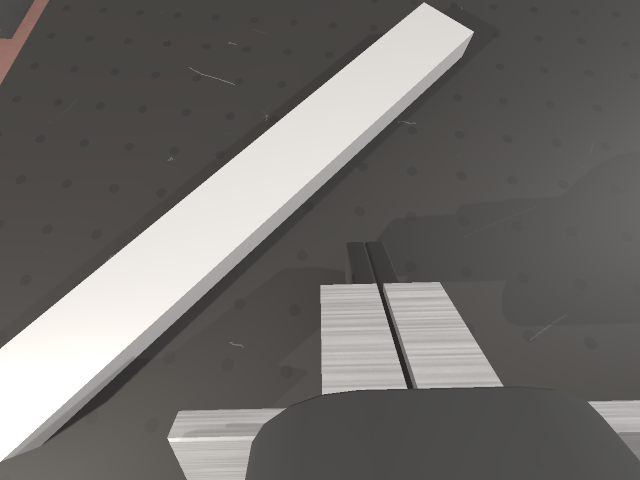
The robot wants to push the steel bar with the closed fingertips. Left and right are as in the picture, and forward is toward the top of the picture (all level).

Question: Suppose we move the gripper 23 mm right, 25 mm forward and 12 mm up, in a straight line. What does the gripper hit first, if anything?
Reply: Nothing

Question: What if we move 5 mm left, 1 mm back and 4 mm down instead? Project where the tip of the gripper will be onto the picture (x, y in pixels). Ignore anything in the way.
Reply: (352, 265)
